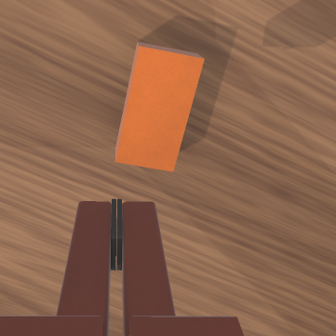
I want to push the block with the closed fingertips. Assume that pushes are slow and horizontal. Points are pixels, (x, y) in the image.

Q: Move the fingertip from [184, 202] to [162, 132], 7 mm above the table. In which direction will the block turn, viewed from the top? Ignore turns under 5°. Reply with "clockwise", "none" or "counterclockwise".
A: none
